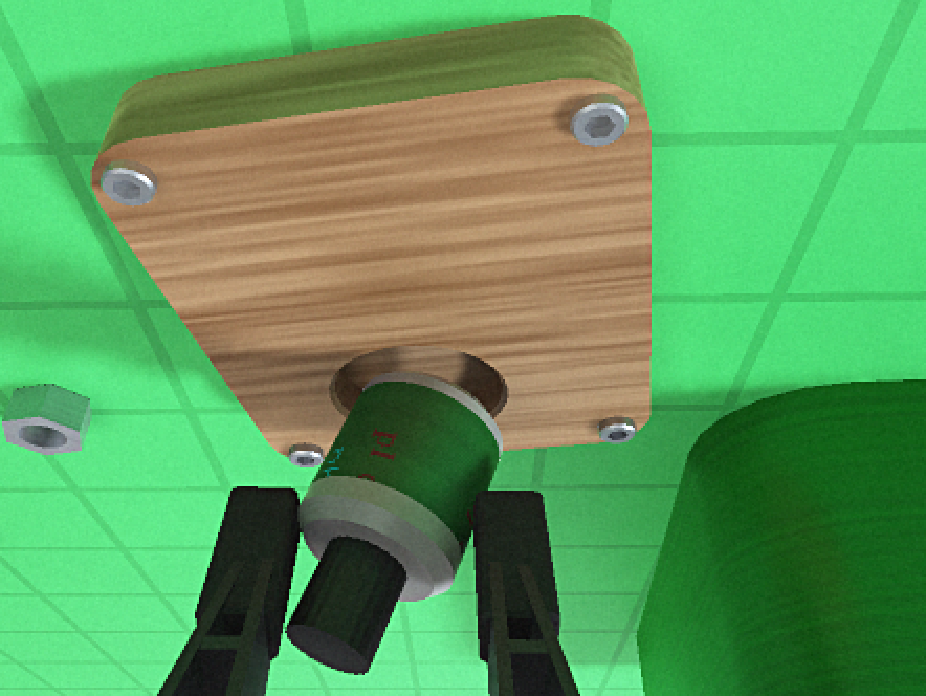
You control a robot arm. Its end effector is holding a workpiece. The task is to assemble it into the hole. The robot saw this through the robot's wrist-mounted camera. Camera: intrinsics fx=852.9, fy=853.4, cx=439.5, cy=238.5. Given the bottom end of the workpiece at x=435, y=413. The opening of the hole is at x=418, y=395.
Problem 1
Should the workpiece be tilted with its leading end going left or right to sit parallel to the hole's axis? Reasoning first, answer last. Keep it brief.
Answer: Leading end at x=435, y=413
30 mm back along its center line: x=350, y=598
If it were straight, that would be at x=432, y=623
The difference has a component of 82.4 px left
At about 7.87 px/mm, that's 82.4 / 7.87 = 10.5 mm
Its rear end leans asin(10.5 / 30) = 20° that way, so its leading end points right
Answer: left
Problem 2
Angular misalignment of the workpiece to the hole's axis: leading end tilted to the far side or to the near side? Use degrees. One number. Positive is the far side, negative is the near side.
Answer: 6
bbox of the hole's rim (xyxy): [335, 348, 502, 436]
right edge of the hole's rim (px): x=502, y=397
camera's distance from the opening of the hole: 13.4 cm
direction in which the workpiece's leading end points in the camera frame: [0.35, -0.64, 0.69]
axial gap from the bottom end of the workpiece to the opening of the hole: 3.5 mm
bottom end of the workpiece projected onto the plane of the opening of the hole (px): x=435, y=393
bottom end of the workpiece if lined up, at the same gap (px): x=418, y=415
